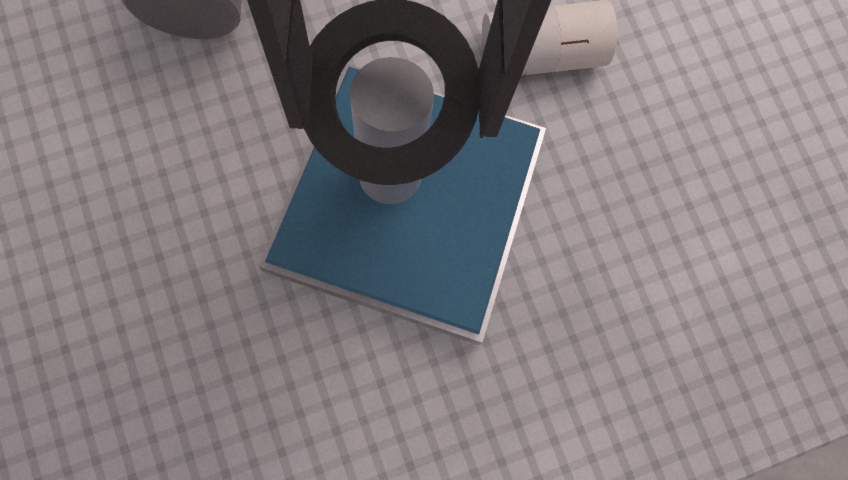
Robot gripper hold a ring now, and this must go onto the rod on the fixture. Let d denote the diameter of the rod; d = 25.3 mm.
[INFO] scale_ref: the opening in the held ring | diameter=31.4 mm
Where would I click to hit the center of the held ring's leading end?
[390, 95]

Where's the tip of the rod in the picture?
[392, 93]

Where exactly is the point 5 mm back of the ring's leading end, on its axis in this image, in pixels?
[387, 90]

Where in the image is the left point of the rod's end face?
[349, 92]

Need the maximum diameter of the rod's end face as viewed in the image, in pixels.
84 px

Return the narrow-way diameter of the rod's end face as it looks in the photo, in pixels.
73 px

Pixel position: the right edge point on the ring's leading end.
[480, 95]

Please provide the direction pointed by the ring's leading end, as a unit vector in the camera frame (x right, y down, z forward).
[0.09, 0.03, 1.00]

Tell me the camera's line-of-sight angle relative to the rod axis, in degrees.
31°

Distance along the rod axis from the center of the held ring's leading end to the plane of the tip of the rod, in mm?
9.1 mm

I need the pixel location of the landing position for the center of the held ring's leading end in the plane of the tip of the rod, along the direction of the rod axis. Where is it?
[389, 112]

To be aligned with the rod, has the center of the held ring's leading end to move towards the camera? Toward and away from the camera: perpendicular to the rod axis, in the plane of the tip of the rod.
No

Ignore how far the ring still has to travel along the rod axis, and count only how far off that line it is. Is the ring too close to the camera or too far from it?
Too close

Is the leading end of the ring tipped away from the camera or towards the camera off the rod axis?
Away

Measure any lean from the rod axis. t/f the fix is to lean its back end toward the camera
false

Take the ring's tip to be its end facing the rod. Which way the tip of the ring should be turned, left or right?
It should be turned to the left.
